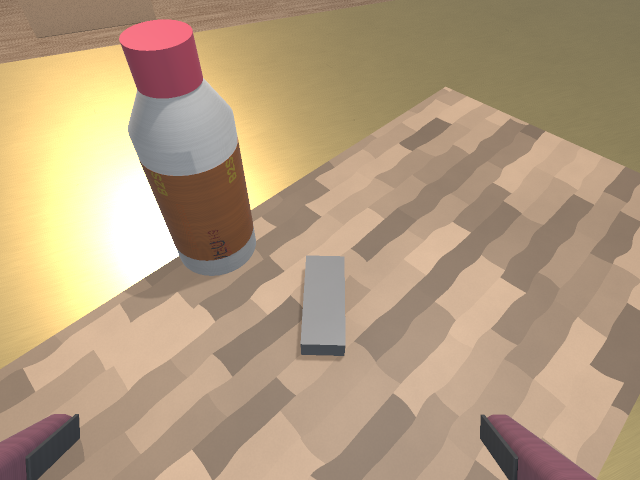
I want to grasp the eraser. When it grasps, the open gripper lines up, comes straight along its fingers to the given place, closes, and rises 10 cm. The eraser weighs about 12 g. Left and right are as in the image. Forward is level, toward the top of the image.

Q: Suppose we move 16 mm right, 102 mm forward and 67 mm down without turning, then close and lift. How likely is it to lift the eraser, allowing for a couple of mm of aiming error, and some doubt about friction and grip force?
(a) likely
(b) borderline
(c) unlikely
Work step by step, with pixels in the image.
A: Open fingertips: [233, 265] and [424, 265]
Their height above the table: 20 mm
Way in: clear.
Between the pads: nothing. They close 8 mm to the side of it.
Answer: c
